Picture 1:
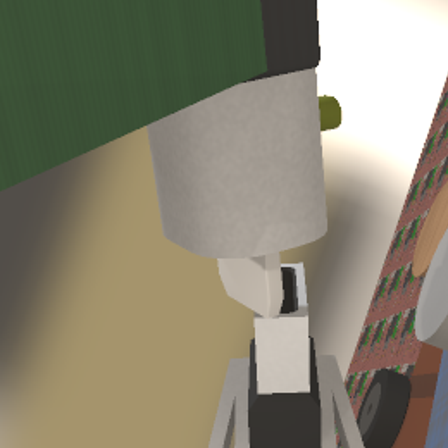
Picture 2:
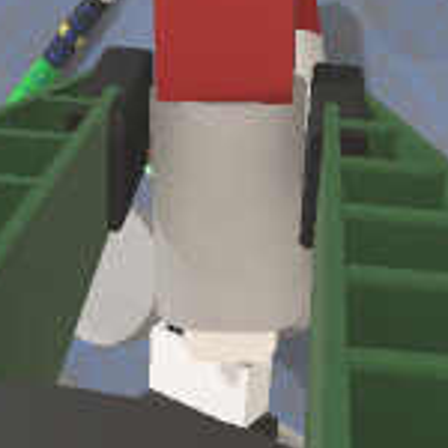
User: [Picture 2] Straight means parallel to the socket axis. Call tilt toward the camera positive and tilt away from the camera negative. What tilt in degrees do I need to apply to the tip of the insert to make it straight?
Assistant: +1.6°

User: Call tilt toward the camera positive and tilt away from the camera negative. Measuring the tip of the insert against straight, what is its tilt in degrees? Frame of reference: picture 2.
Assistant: -1.6°

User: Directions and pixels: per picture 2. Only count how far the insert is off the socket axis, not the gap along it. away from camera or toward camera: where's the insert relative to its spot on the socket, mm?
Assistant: toward camera, 7 mm

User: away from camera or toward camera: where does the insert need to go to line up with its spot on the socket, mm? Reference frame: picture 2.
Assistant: away from camera, 7 mm

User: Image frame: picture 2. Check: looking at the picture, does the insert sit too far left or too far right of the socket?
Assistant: Too far right

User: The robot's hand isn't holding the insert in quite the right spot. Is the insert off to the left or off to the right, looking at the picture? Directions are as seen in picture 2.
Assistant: It's off to the right.

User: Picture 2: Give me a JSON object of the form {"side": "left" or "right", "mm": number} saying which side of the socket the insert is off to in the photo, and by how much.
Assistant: {"side": "right", "mm": 3}

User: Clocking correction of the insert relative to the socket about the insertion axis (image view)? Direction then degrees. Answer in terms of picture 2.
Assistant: CW 29.6 deg

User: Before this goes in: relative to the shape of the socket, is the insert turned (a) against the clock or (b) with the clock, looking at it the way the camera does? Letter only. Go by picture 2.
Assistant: a

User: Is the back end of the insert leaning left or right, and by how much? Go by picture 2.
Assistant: Left, 3.9°

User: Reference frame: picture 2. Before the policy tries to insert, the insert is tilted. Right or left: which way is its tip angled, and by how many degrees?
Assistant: Right, 3.9 degrees
